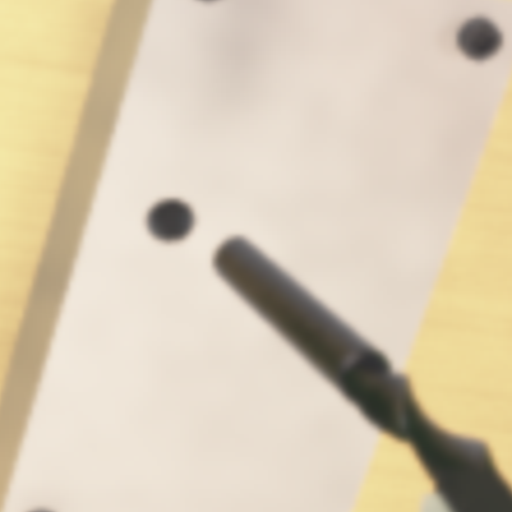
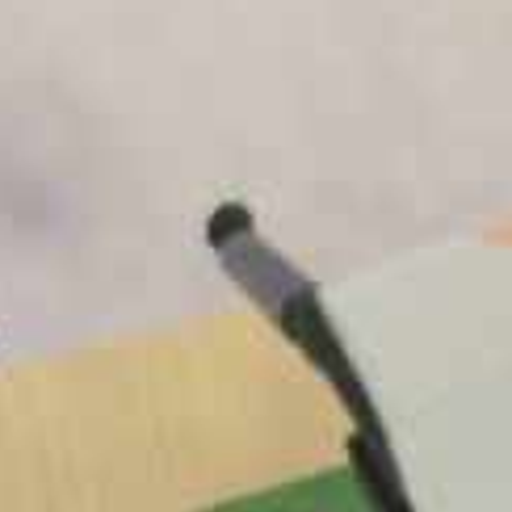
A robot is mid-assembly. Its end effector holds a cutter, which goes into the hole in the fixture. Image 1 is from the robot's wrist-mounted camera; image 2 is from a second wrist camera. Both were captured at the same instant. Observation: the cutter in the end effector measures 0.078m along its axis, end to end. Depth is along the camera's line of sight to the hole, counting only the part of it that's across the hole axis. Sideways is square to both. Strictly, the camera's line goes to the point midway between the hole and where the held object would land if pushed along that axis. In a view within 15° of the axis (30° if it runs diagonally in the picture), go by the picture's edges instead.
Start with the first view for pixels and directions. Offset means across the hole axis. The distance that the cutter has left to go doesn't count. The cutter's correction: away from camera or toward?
Away from the camera.

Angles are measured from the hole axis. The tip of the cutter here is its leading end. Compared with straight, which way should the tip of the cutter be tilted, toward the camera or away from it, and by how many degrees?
Toward the camera, 12°

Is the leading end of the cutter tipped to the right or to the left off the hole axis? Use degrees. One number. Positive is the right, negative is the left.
-15

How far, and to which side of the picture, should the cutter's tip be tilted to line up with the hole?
15° to the right
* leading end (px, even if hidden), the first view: (234, 258)
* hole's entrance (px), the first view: (170, 221)
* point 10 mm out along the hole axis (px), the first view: (180, 267)
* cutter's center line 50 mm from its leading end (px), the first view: (445, 449)
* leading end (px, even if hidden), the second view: (243, 256)
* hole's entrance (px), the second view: (229, 227)
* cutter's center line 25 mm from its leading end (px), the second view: (289, 299)
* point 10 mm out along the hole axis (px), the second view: (271, 246)
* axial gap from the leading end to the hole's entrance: 18.7 mm
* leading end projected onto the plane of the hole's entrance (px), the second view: (166, 218)
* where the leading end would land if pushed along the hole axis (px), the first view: (210, 172)
